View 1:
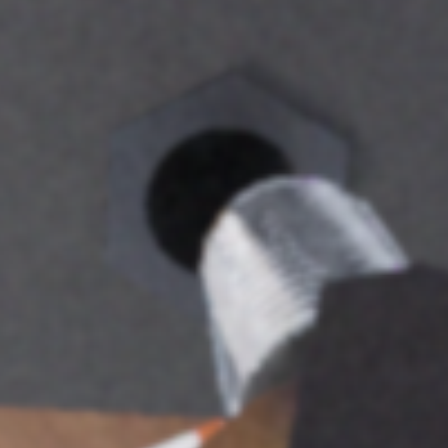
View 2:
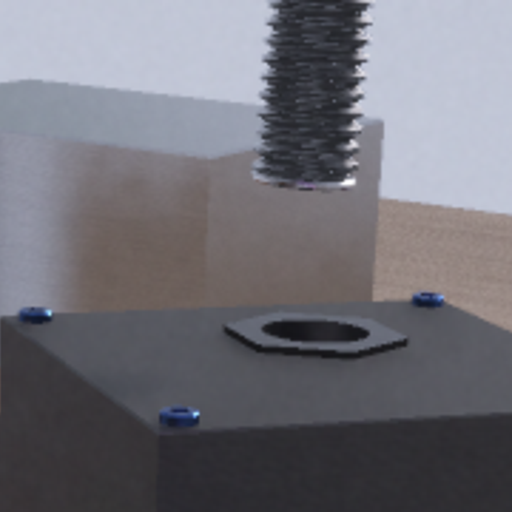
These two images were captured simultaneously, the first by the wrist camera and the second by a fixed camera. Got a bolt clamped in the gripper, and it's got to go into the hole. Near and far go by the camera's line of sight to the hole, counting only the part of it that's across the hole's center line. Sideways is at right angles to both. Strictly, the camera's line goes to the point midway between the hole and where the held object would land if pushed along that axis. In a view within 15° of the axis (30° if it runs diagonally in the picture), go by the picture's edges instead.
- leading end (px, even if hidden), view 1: (294, 261)
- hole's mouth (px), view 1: (223, 204)
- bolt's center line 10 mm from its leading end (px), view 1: (305, 289)
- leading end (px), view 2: (303, 182)
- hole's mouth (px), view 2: (315, 331)
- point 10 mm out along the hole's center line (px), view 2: (318, 278)
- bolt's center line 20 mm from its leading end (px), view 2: (314, 70)
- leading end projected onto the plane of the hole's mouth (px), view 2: (294, 333)
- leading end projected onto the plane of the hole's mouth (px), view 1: (263, 194)
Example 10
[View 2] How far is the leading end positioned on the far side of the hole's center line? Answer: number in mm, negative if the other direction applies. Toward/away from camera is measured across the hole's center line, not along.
-3
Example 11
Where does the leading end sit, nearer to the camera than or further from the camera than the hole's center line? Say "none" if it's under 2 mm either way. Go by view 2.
nearer
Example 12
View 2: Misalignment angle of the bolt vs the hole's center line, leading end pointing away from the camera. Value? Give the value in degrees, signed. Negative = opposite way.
0.2
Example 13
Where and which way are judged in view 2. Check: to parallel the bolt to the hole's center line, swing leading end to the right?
yes
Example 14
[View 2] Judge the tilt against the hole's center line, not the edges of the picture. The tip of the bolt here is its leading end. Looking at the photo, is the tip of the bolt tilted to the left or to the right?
To the left.
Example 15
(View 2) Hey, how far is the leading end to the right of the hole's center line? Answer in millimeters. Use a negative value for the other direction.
-4
